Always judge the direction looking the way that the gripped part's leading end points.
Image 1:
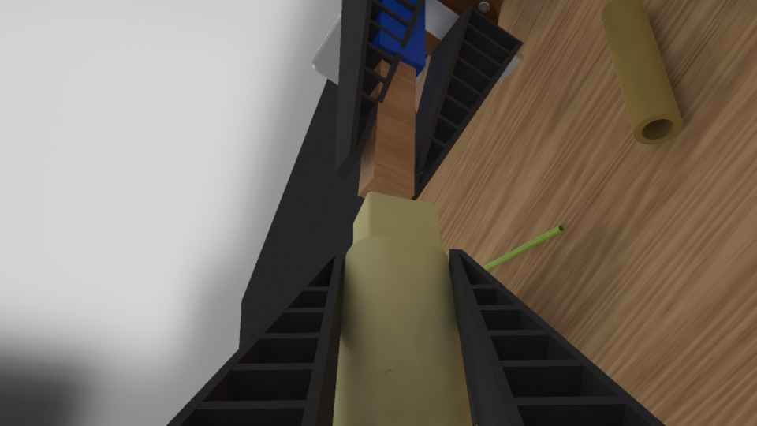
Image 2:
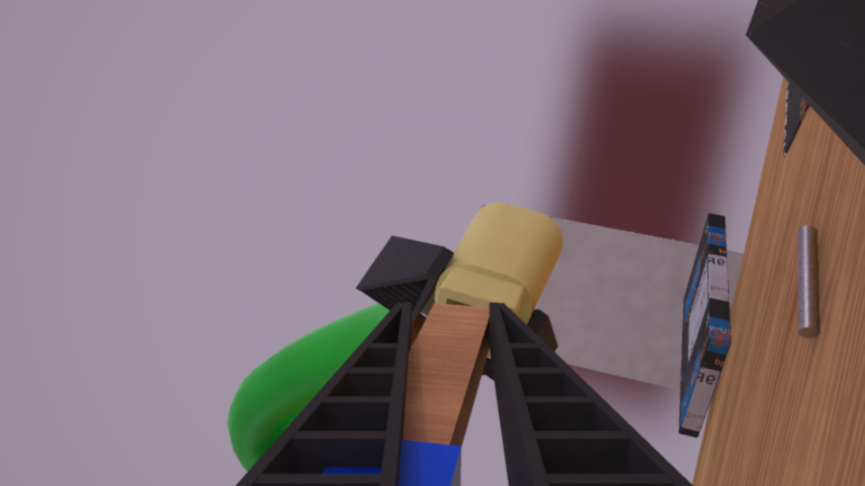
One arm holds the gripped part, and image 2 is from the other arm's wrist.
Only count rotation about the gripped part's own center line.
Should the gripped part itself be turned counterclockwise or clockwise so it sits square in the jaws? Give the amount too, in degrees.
Counterclockwise, 18 degrees
